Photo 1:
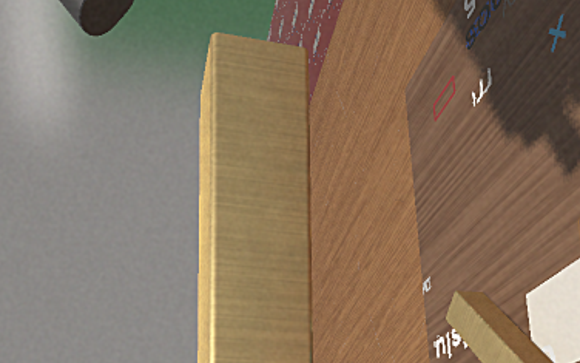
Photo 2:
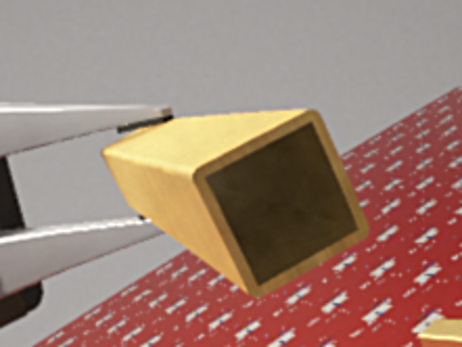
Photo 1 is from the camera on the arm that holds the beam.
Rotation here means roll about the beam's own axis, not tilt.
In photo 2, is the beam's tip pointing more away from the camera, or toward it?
Toward

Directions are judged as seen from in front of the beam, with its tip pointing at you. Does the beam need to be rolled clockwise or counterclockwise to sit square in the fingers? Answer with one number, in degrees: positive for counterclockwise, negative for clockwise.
-14.2
